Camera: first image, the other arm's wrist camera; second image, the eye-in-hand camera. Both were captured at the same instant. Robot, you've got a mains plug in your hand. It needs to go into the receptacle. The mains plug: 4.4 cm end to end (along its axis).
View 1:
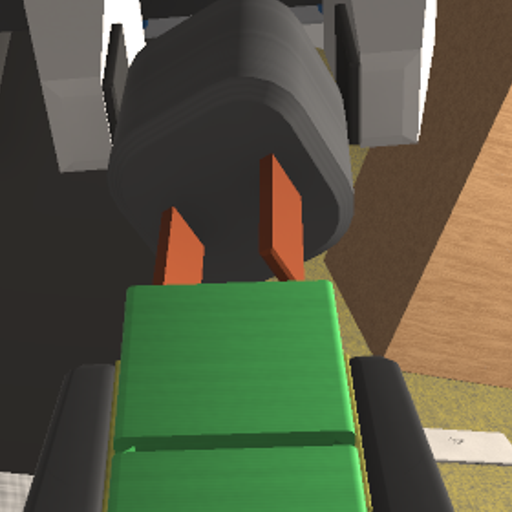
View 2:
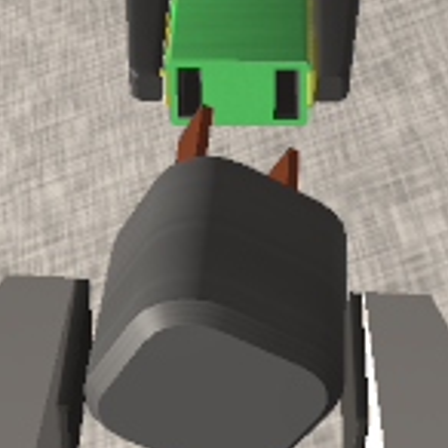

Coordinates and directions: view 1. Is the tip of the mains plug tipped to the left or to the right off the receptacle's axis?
Left

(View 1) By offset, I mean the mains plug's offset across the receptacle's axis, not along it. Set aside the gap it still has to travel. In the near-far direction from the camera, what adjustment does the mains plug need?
Move it nearer the camera.

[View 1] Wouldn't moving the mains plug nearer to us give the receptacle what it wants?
Yes

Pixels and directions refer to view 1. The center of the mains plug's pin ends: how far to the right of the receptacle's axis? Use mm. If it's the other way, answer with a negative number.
-0.4

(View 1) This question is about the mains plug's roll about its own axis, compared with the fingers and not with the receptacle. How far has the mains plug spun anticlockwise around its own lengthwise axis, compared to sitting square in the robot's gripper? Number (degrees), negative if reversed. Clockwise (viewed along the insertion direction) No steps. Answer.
-27.2

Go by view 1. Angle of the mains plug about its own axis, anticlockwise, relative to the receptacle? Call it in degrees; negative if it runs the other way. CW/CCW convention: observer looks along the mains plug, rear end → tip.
-30.5

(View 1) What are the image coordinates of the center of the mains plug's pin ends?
(226, 302)

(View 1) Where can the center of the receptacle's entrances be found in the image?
(230, 329)

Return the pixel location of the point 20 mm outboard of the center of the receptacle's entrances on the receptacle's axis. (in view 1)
(227, 212)

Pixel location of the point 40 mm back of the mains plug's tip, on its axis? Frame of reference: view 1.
(235, 110)

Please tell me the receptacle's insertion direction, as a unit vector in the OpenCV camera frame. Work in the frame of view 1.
[0.02, 0.68, -0.73]

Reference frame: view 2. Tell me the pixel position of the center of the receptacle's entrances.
(238, 93)

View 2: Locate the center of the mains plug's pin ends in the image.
(239, 141)

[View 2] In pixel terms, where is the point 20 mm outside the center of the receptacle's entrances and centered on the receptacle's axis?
(234, 194)

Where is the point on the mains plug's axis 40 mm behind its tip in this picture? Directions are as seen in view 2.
(214, 376)

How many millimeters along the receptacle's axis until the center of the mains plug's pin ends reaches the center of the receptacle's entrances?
7.2 mm

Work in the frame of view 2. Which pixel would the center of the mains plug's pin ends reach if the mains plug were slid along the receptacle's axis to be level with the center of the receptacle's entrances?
(241, 107)

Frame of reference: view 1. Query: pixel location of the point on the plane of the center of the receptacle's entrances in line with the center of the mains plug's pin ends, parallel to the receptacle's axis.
(227, 348)
